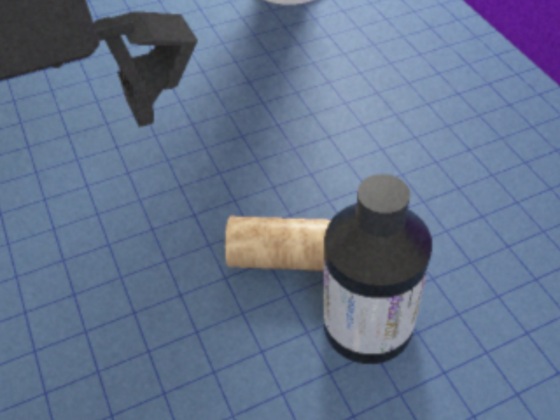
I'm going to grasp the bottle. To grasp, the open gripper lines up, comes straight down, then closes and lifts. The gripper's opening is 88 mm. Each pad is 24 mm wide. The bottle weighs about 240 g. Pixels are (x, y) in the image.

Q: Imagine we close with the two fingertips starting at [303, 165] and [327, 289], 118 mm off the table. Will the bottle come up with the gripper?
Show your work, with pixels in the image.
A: Way in: clear.
Between the pads: nothing. They close 12 mm to the side of it.
Answer: No
